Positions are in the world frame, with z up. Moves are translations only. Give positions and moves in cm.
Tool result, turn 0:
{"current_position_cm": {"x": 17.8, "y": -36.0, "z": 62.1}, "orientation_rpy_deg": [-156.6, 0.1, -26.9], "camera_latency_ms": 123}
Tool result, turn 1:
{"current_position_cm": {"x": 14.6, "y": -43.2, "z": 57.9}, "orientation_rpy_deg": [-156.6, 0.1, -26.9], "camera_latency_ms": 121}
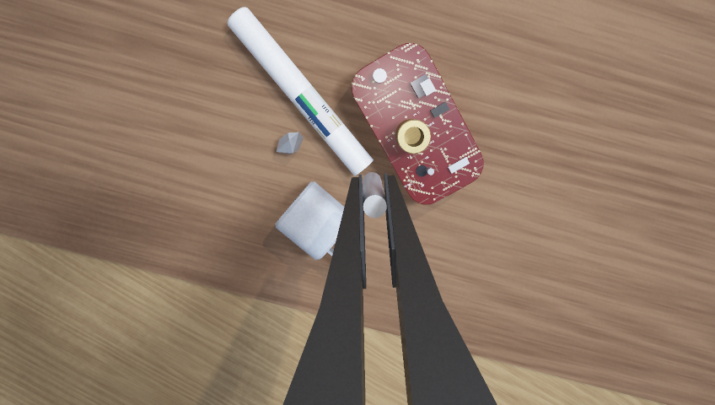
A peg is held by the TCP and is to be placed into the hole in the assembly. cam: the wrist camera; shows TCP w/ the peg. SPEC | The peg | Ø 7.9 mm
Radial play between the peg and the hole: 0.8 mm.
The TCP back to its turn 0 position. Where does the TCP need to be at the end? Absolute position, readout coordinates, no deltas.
{"x": 17.8, "y": -36.0, "z": 62.1}
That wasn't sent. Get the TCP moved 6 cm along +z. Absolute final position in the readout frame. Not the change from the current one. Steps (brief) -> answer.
Now at {"x": 14.6, "y": -43.2, "z": 57.9}
Move by {"x": 0.0, "y": 0.0, "z": 6.0}
x: 14.6 + 0.0 = 14.6
y: -43.2 + 0.0 = -43.2
z: 57.9 + 6.0 = 63.9
Answer: {"x": 14.6, "y": -43.2, "z": 63.9}
